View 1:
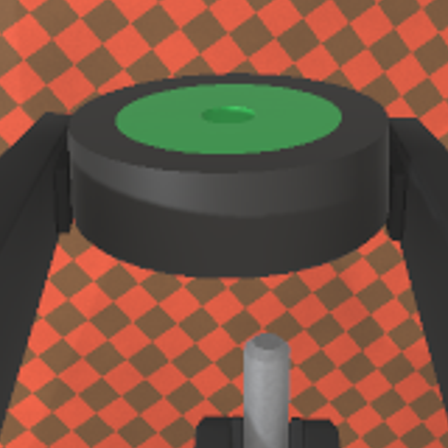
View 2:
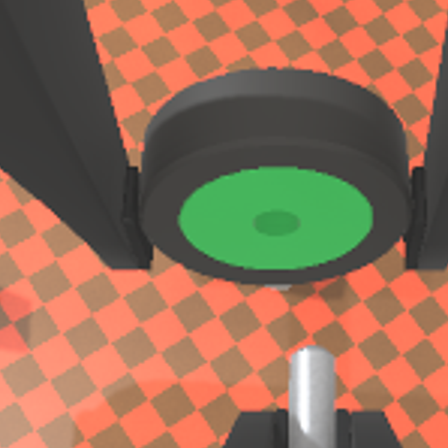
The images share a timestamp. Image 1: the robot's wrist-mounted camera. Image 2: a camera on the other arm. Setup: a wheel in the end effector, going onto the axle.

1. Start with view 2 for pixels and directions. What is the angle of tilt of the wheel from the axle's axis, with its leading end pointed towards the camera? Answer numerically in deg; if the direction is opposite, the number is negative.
+1
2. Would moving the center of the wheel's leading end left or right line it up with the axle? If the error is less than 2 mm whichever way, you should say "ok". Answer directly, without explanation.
Right
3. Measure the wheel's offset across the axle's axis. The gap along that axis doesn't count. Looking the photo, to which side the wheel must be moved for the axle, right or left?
Right
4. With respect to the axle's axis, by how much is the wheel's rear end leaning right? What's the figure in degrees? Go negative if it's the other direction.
-2
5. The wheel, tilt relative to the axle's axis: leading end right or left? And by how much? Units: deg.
Right, 2 deg
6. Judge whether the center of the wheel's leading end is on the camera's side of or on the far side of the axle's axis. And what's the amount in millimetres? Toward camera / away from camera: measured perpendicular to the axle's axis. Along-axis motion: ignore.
Camera's side, 1.1 mm
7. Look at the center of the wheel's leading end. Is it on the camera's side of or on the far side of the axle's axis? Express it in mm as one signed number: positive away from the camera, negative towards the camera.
-1.1
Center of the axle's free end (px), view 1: (267, 341)
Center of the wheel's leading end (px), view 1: (230, 207)
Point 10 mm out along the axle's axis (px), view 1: (268, 274)
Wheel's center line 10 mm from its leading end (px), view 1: (228, 134)
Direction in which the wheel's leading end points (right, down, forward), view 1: [0.02, 0.99, 0.17]
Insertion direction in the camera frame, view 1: [-0.01, 0.98, 0.19]
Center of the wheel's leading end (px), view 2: (276, 223)
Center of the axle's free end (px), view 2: (312, 351)
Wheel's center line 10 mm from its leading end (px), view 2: (275, 168)
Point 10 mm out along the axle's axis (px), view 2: (312, 287)
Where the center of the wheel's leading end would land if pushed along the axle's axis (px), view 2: (274, 348)
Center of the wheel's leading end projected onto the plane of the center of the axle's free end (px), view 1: (228, 345)
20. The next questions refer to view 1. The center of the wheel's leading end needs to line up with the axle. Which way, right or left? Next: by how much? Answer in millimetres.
Right, 5.3 mm
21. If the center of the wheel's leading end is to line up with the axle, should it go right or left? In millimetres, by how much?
Right, 5.3 mm
